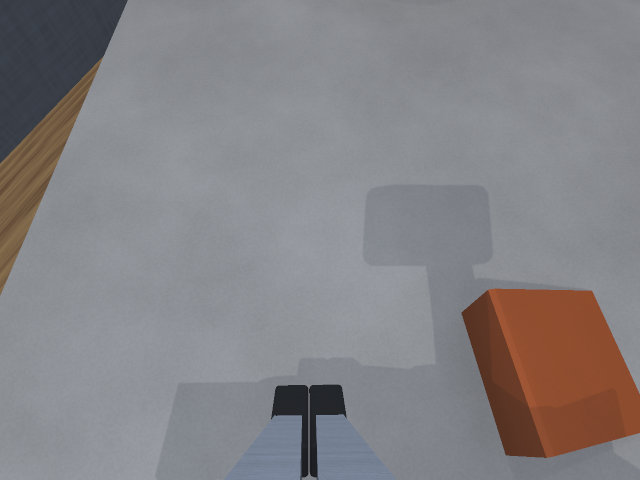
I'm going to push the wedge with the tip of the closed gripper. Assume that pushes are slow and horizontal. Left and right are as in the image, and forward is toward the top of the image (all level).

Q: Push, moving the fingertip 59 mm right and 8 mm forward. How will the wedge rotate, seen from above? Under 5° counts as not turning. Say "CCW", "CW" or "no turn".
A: no turn
